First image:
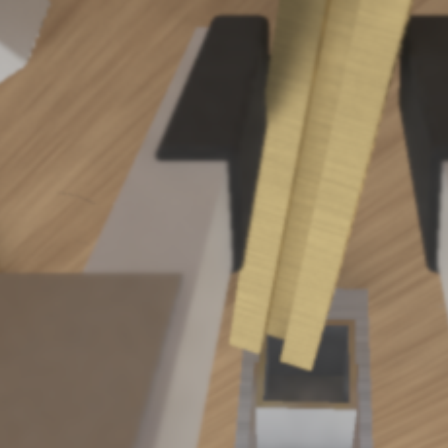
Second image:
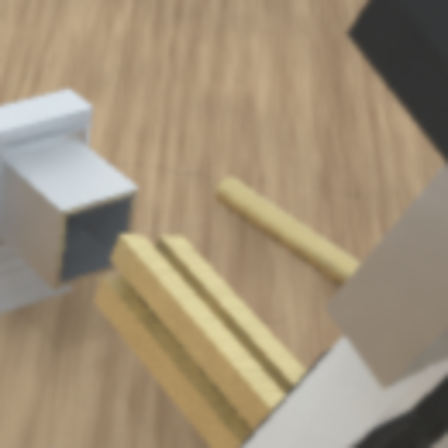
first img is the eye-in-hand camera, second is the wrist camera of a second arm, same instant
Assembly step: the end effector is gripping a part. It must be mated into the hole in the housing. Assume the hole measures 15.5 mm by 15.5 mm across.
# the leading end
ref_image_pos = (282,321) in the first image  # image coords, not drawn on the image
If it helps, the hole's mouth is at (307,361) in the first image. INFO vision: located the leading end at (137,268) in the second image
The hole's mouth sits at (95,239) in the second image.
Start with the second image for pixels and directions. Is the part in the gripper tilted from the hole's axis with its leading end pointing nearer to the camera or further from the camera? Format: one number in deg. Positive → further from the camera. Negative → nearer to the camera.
3.1

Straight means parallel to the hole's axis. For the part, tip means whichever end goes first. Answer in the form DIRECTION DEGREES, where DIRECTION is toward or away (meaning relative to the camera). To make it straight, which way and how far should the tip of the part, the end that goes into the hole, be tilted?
toward 3.1

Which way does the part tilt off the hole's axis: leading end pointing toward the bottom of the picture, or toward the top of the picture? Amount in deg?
up, 6.0°

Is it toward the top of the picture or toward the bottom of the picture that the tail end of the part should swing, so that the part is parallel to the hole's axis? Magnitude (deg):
up, 6.0°

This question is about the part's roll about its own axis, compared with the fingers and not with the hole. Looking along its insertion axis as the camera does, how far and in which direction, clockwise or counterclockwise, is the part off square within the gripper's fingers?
It's 14.1° clockwise off square in the fingers.

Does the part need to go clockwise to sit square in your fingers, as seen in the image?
No

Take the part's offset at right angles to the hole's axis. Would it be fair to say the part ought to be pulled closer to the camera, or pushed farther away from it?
pulled

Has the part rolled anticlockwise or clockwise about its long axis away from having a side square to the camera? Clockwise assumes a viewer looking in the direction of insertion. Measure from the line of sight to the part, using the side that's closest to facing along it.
anticlockwise

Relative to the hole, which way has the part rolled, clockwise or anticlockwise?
clockwise

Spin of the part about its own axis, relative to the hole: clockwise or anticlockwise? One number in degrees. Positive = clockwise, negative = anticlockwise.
14.3

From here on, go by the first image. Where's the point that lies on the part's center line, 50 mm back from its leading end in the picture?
(323,127)

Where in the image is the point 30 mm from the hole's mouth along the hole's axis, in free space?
(311,269)

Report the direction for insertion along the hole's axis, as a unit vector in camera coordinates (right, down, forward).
[-0.05, 0.73, 0.69]

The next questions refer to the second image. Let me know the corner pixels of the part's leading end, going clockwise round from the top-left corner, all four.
(120,234), (182,236), (153,300), (93,300)

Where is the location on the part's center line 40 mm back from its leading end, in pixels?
(246,396)

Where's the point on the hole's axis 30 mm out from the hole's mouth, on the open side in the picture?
(188,321)

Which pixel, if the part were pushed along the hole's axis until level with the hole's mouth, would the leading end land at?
(113,247)

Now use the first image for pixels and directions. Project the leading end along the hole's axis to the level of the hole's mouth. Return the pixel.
(282,345)

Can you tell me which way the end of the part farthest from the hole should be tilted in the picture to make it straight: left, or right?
Left

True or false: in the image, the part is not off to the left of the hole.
False

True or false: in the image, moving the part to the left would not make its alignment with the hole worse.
False
